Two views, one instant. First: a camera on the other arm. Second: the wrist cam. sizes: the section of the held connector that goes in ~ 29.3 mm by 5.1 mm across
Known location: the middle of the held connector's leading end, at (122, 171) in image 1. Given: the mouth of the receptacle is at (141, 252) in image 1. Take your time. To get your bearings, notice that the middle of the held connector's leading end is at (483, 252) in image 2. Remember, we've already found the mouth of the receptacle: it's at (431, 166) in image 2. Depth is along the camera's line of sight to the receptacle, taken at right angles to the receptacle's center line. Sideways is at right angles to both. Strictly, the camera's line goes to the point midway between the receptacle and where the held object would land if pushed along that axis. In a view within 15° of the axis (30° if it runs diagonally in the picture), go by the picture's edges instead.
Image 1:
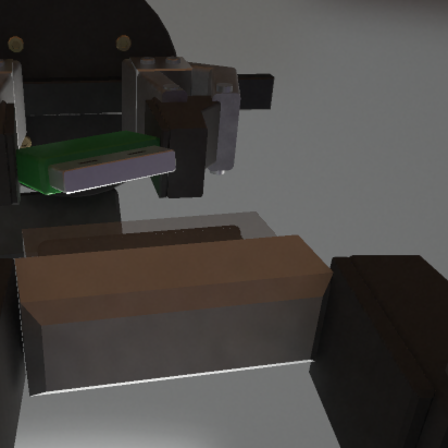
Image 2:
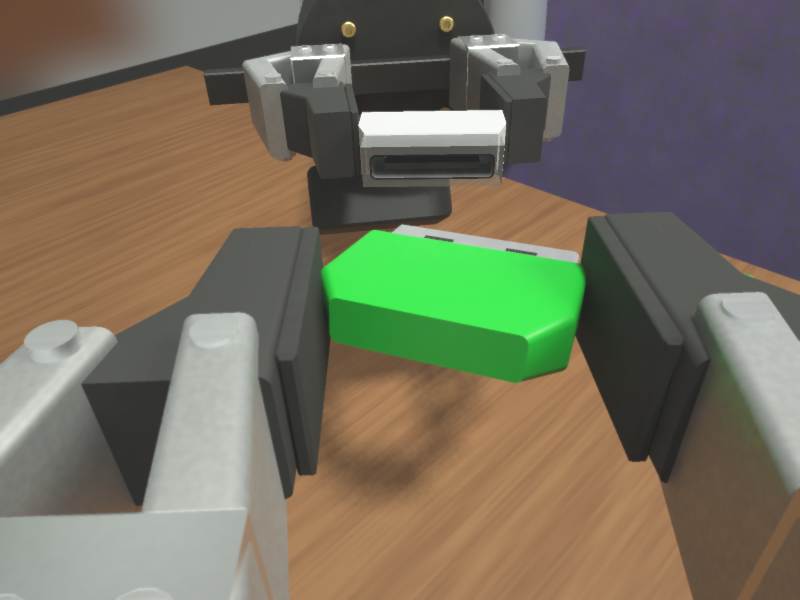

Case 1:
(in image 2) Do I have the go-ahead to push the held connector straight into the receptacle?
Not yet. Tilt the held connector's back end 17.2° right and 11.4° away from the camera, pivoting on its leading end. Shift the held connector 8.8 mm left and 8.0 mm away from the camera. Then push it straight in.

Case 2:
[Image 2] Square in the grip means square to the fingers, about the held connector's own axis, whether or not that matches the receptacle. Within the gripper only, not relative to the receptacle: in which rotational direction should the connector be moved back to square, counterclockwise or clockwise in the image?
Counterclockwise

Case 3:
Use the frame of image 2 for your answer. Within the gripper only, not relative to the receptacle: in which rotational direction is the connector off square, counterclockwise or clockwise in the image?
Clockwise
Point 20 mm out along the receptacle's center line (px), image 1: (116, 199)
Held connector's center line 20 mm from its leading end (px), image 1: (83, 158)
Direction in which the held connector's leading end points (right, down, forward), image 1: [0.50, 0.34, -0.79]
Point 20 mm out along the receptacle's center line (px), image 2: (432, 202)
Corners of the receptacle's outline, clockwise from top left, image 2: (371, 156), (493, 155), (492, 176), (372, 178)
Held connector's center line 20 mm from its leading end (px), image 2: (448, 302)
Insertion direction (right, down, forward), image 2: [0.04, -0.57, 0.82]
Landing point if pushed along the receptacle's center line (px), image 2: (466, 131)
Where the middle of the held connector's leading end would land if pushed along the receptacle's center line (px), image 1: (190, 297)

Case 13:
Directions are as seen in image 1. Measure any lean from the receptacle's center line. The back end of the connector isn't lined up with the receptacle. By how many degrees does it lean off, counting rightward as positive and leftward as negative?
-20.6°

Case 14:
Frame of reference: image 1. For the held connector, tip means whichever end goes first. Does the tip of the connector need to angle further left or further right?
Further left
